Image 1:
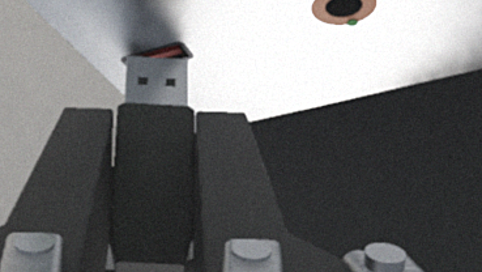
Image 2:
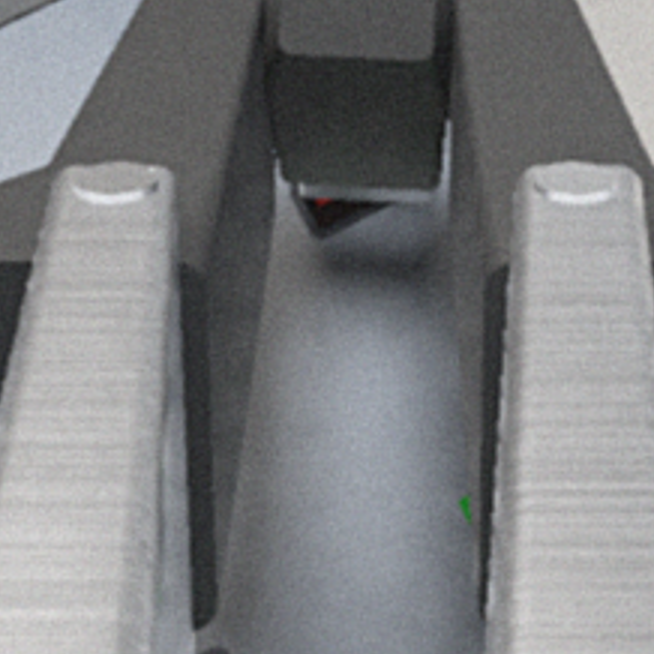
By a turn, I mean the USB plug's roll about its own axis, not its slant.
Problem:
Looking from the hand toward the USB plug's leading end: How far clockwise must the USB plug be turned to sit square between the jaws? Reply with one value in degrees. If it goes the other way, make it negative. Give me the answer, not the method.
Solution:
-3
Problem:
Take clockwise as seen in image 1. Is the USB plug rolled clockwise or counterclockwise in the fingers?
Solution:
Clockwise
